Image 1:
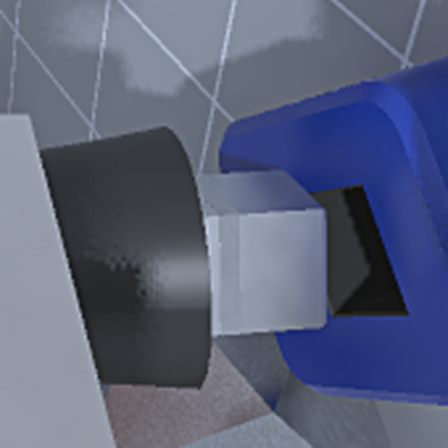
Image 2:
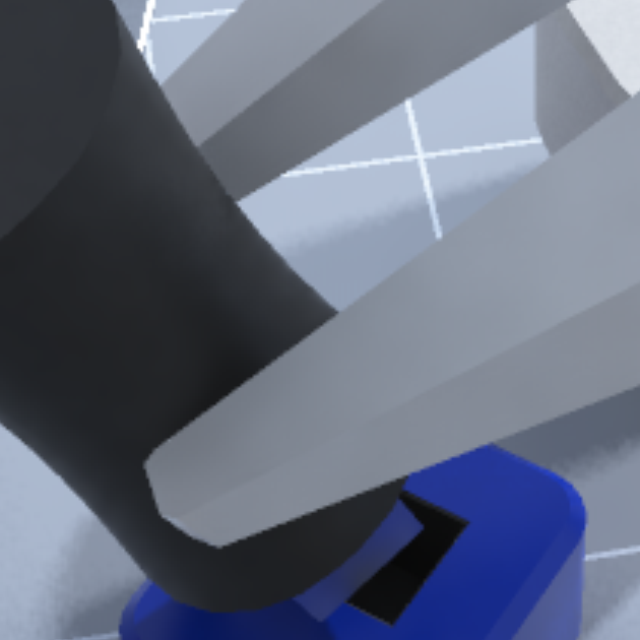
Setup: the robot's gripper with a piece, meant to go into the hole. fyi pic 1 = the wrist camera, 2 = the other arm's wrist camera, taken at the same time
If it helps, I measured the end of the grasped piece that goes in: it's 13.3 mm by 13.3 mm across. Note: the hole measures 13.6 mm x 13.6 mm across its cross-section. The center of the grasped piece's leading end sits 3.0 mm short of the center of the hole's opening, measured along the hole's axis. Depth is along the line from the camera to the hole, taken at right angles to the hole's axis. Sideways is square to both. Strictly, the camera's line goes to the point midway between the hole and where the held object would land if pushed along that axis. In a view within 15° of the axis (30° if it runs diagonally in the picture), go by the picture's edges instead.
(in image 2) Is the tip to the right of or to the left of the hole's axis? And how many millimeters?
3.1 mm left

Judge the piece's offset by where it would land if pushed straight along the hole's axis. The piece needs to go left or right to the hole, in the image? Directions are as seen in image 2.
Right

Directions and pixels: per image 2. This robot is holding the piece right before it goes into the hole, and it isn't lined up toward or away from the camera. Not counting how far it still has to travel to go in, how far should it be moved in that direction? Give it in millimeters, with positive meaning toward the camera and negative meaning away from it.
-0.7 mm

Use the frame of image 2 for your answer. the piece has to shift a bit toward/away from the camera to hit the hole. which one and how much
away, 0.7 mm

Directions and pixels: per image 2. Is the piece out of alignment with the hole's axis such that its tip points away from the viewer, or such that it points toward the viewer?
Away

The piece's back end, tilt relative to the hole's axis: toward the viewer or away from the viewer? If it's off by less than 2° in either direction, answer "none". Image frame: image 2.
Toward

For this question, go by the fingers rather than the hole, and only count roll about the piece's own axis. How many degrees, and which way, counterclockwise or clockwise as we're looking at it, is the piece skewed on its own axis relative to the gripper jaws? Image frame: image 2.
17 degrees counterclockwise

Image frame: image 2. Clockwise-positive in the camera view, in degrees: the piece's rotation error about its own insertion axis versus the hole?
22°

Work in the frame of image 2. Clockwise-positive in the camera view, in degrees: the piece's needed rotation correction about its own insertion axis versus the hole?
-22°
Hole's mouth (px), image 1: (346, 252)
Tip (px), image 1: (306, 244)
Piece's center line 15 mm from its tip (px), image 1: (176, 254)
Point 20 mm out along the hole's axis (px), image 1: (197, 309)
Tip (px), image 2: (337, 535)
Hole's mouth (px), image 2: (370, 542)
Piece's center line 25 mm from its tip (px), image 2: (211, 407)
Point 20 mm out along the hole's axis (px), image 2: (353, 415)
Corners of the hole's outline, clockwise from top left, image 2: (350, 466), (465, 522), (391, 623), (273, 563)
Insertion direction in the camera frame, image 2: [-0.02, 0.53, 0.85]
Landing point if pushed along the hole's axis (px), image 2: (339, 553)
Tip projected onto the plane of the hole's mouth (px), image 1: (327, 237)
